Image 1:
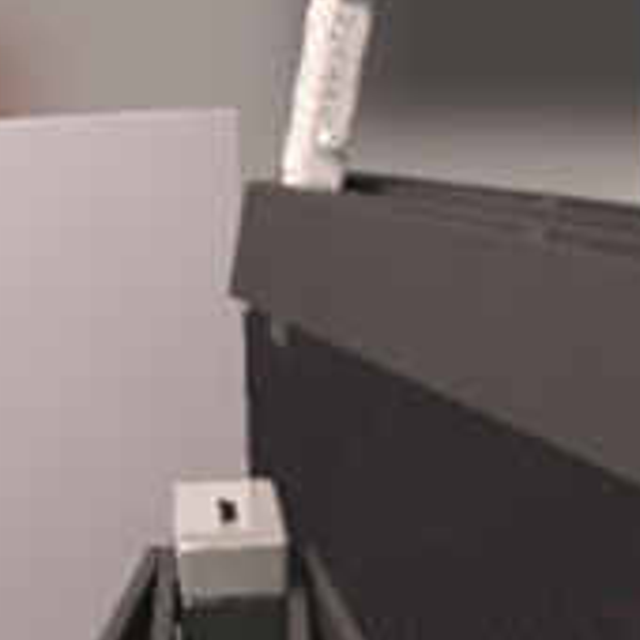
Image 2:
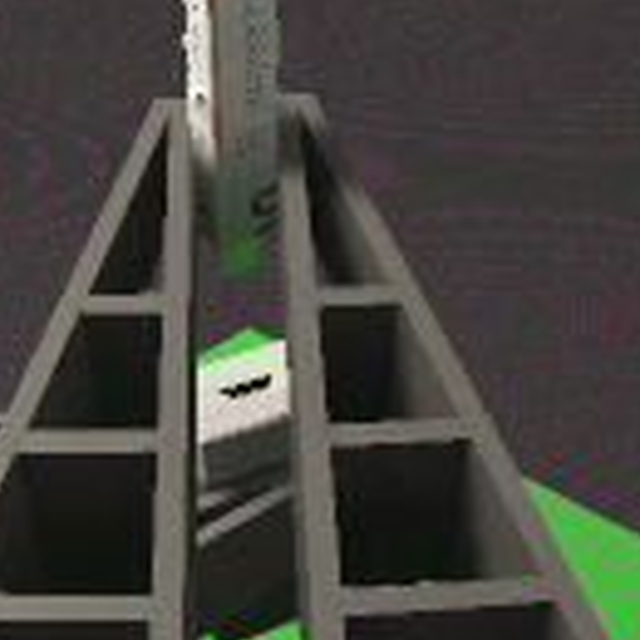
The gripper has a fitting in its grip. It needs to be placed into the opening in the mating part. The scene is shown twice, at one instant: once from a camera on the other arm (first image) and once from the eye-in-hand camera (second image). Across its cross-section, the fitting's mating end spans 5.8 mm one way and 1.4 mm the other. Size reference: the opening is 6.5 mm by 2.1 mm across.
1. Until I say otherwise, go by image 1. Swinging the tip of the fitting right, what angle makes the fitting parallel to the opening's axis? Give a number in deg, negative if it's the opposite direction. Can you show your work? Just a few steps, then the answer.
Tip at [282, 343]
30 mm back along its center line: [328, 82]
If it were straight, that would be at [281, 77]
The difference has a component of 46.5 px right
At about 9.38 px/mm, that's 46.5 / 9.38 = 5.0 mm
Its back end leans asin(5.0 / 30) = 10° that way, so its tip points left
Final answer: 10
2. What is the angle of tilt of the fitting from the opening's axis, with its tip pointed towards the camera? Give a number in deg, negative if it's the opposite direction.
-2
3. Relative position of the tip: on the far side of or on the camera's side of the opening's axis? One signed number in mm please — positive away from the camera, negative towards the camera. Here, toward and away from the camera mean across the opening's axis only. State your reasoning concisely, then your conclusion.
Image 1: tip at [282, 343], opening at [228, 510]
Image 2: tip at [238, 266], opening at [247, 387]
Let g be the gap along the axis, d the offset away from image 1's camera, and s the offset to the right in image 1
s ≈ 6.4 mm
In image 1 it looks 18.8 mm out along the axis: 0.89 g + 0.46 d - 0.01 s = 18.8
In image 2 it looks -0.1 mm across the axis (right is positive): 0.95 d + 0.3 s = -0.1
Solving: g = 22.3 mm, d = -2.1 mm
Final answer: -2.1
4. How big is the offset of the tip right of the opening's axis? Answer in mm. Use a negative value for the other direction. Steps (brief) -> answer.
Tip at [282, 343], opening at [228, 510]
Gap along the axis ≈ 22.3 mm
Pushed straight in, it lands at [281, 518]
Its miss has a component of 52.9 px right
Scale that way ≈ 8.22 px/mm
Offset = 52.9 / 8.22 = 6.4 mm
Final answer: 6.4
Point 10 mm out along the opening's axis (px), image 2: [243, 320]
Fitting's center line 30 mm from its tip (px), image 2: [231, 32]
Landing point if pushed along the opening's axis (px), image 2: [248, 425]
